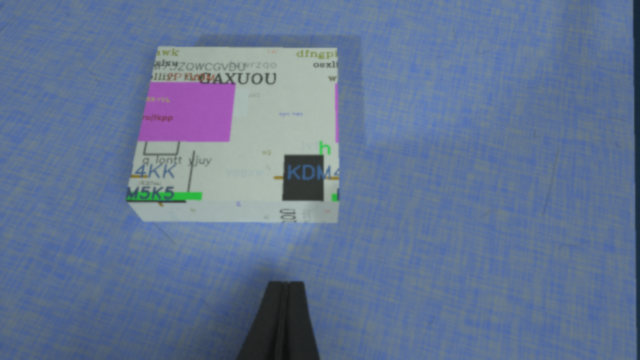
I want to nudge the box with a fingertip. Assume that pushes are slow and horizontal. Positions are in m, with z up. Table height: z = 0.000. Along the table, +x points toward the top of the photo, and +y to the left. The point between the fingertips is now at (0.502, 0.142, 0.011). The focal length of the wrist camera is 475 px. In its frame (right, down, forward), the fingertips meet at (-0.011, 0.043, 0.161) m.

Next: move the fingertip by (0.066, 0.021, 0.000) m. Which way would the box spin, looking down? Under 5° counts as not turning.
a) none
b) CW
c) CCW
a

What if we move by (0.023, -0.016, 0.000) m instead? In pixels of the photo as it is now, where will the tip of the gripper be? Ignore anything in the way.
(332, 243)
